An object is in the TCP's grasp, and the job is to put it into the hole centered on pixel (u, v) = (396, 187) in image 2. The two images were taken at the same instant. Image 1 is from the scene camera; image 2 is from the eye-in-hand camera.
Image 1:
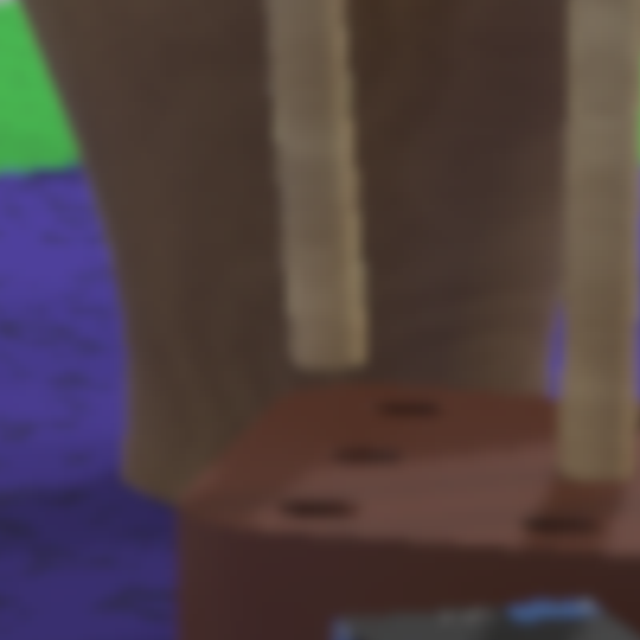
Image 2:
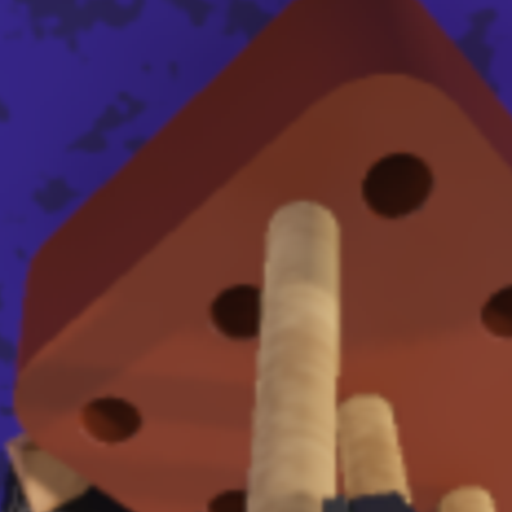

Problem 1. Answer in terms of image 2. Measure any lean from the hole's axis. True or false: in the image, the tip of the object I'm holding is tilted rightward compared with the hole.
True
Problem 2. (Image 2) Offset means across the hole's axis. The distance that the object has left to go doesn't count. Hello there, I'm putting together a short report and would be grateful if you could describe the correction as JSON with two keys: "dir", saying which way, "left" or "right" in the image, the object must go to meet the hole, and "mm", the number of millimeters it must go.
{"dir": "right", "mm": 11.1}
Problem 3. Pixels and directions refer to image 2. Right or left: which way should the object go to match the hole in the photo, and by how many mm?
Right, 11.1 mm
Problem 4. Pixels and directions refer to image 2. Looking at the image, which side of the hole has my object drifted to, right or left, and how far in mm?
Left, 11.1 mm
